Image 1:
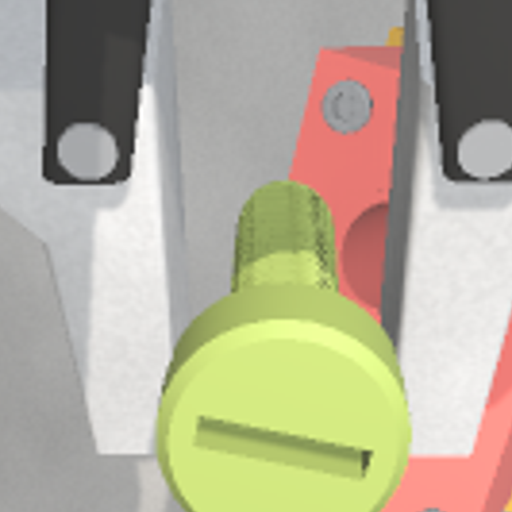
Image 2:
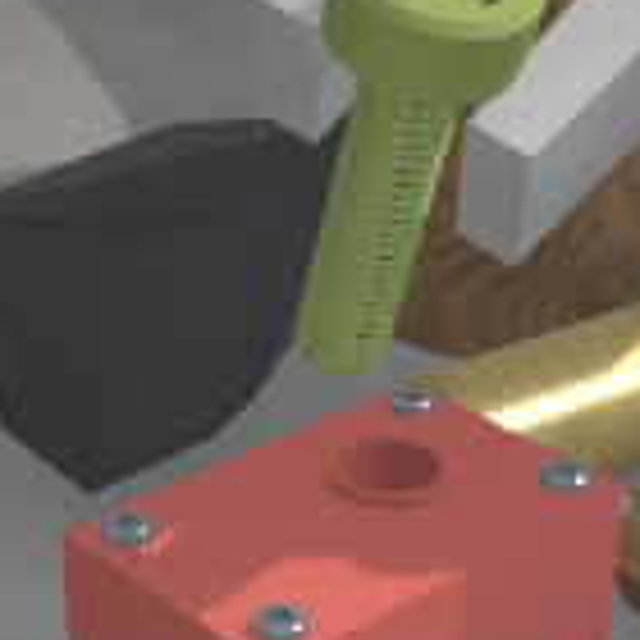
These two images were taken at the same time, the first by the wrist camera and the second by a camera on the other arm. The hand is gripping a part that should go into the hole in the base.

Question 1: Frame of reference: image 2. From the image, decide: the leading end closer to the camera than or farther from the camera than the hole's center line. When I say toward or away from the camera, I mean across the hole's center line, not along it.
farther
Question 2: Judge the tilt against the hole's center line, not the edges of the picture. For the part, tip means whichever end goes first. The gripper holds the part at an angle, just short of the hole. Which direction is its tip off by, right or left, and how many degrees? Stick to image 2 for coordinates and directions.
Left, 10 degrees
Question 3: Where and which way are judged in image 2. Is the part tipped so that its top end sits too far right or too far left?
right
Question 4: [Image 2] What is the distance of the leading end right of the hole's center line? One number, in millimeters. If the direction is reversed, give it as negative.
-7
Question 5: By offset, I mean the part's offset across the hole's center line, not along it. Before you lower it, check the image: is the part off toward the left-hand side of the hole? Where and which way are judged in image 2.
Yes
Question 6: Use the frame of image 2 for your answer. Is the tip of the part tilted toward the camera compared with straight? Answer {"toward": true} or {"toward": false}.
{"toward": false}
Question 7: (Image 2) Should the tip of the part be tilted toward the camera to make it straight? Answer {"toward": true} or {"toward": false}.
{"toward": true}
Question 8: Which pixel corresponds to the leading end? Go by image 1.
(285, 228)
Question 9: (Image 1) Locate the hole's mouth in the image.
(392, 257)
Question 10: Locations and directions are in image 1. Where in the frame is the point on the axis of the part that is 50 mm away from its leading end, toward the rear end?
(283, 406)
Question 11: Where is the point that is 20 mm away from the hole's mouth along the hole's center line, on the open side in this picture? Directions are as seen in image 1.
(347, 280)
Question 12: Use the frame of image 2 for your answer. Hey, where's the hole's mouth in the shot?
(388, 465)
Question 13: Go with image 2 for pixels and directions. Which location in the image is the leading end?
(340, 343)
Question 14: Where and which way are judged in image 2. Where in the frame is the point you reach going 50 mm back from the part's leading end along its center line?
(426, 28)
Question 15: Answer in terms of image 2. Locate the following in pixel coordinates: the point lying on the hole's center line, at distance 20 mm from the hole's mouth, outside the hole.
(394, 321)
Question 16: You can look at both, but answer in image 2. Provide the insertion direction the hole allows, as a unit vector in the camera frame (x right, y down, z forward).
[-0.02, 0.88, 0.48]
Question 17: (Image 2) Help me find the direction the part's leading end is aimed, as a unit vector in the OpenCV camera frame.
[-0.17, 0.65, 0.74]
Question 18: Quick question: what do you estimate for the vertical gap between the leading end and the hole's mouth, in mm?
12 mm
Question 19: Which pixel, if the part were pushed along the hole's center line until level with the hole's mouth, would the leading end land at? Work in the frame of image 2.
(337, 428)
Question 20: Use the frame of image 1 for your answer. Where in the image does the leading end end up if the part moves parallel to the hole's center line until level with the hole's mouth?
(316, 216)
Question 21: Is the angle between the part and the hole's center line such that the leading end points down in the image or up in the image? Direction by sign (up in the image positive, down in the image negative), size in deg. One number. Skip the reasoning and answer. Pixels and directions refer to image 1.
18
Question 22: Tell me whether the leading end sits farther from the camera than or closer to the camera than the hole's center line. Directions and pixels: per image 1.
farther
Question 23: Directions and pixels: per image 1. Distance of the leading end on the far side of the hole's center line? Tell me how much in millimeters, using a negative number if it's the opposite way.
8
